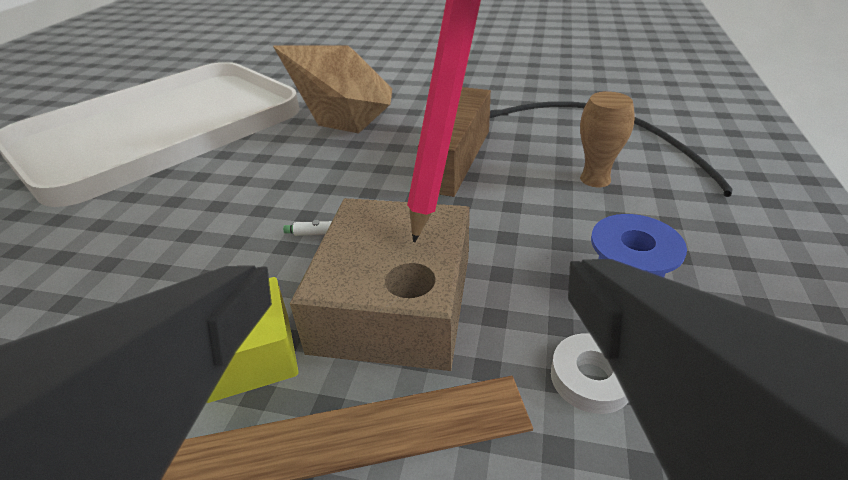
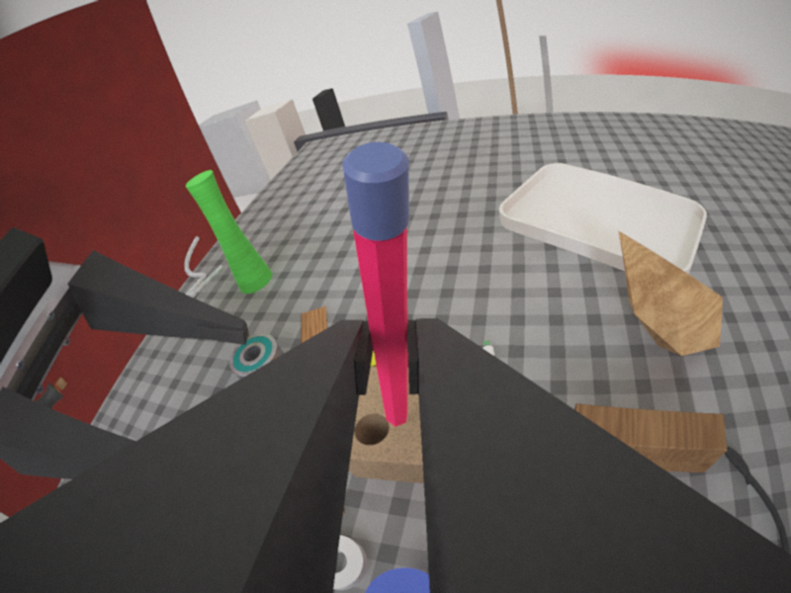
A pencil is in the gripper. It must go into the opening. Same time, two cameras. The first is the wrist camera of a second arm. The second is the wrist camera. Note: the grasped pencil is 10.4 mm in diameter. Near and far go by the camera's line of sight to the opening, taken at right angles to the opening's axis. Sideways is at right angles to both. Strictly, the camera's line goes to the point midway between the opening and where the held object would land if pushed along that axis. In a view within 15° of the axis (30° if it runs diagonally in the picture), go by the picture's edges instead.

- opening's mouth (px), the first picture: [410, 280]
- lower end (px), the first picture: [414, 241]
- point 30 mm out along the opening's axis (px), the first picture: [404, 212]
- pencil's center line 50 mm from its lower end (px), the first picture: [441, 109]
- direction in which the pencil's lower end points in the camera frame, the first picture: [-0.19, 0.88, 0.43]
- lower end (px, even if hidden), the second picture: [397, 424]
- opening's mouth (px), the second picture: [371, 429]
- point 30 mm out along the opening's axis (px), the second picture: [352, 398]
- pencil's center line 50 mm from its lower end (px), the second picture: [394, 387]
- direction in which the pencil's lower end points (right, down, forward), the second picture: [0.02, 0.56, 0.83]
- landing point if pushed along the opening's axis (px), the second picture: [400, 429]
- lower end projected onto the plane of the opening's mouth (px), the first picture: [415, 253]

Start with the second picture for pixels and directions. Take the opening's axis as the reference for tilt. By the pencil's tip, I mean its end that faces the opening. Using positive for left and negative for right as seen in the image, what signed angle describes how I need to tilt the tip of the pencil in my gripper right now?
-4.5°

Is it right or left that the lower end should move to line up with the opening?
left

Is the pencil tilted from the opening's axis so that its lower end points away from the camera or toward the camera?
away

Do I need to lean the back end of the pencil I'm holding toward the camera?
No.

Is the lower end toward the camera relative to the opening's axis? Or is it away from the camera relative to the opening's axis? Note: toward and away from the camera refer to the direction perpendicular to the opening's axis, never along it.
toward

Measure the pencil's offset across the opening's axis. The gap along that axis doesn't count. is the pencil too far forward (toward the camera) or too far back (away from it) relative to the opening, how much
too far forward, 8 mm

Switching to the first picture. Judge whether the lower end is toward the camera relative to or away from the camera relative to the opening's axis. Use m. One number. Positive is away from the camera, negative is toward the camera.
0.015

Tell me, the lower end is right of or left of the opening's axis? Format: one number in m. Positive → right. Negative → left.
0.002

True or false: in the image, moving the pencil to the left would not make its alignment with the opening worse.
True
